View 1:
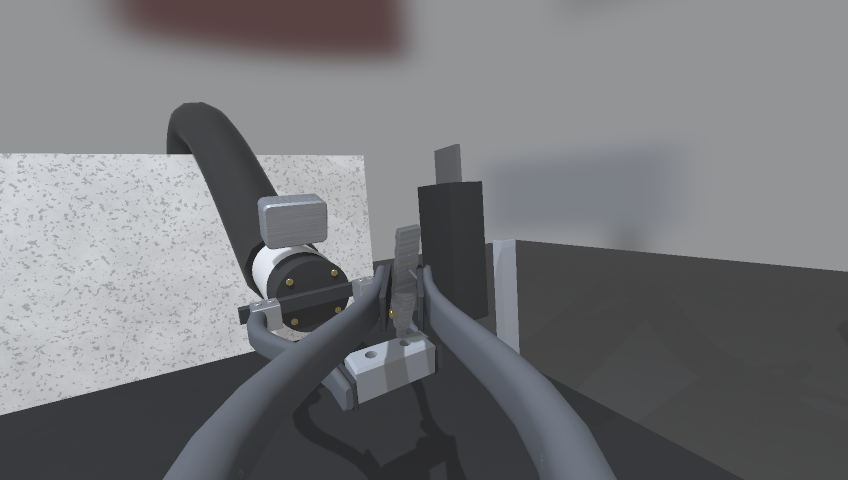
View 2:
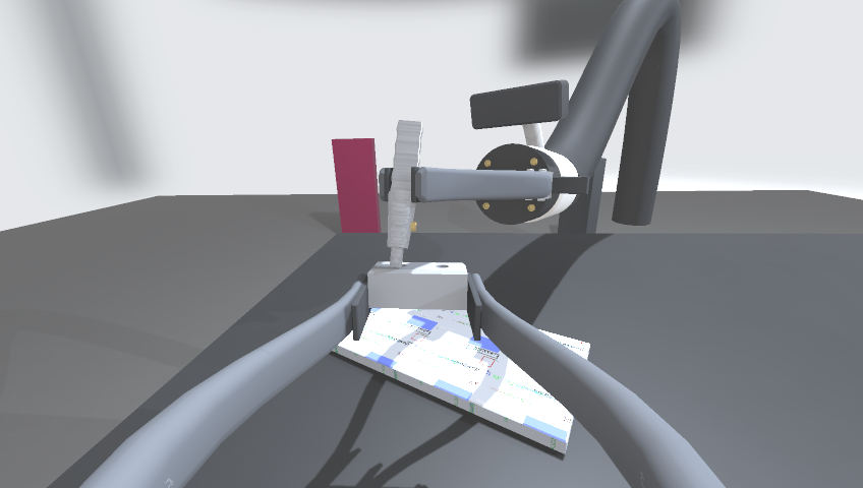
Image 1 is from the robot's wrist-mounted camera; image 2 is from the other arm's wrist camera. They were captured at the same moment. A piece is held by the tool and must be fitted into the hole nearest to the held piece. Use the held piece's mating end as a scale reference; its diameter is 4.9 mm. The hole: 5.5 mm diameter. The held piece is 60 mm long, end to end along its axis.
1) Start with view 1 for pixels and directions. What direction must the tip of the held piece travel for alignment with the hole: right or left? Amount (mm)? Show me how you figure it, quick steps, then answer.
Tip at [401, 334], hole at [405, 342]
Gap along the axis ≈ 0.8 mm
Pushed straight in, it lands at [401, 336]
Its miss has a component of 3.9 px left
Scale that way ≈ 2.07 px/mm
Offset = 3.9 / 2.07 = 1.9 mm
=> Right, 1.9 mm
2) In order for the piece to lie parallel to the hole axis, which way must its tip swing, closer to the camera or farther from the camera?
Closer
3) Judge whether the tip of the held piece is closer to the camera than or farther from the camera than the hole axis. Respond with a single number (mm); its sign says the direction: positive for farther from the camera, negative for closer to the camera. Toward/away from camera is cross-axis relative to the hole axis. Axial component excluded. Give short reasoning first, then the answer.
View 1: tip at [401, 334], hole at [405, 342]
View 2: tip at [395, 267], hole at [400, 265]
Let g be the gap along the axis, d the offset away from view 1's camera, and s the offset to the right in view 1
s ≈ -1.9 mm
In view 1 it looks 3.8 mm out along the axis: 0.84 g + 0.54 d = 3.8
In view 2 it looks -0.6 mm out along the axis: 0.97 g - 0.2 d + 0.14 s = -0.6
Solving: g = 0.8 mm, d = 5.7 mm
=> 5.7
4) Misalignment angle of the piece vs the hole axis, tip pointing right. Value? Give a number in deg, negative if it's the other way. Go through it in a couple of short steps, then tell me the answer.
Tip at [401, 334]
50 mm back along its center line: [407, 250]
If it were straight, that would be at [398, 236]
The difference has a component of 7.8 px right
At about 2.32 px/mm, that's 7.8 / 2.32 = 3.4 mm
Its rear end leans asin(3.4 / 50) = 4° that way, so its tip points left
=> -4
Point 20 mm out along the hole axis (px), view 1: [404, 304]
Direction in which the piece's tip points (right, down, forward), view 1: [-0.08, 0.85, 0.51]
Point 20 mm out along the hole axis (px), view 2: [399, 217]
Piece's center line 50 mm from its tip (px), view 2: [408, 146]
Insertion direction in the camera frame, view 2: [0.00, 0.99, 0.17]
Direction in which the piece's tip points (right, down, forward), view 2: [-0.09, 0.99, -0.12]
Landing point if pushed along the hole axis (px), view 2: [395, 269]
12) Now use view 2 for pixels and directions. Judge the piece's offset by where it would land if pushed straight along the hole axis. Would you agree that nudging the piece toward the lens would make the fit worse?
Yes
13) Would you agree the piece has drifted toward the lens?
Yes
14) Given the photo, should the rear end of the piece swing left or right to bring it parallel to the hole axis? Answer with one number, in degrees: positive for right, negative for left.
-7
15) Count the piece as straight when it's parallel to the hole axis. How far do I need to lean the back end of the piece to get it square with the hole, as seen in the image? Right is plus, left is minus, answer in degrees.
-7°
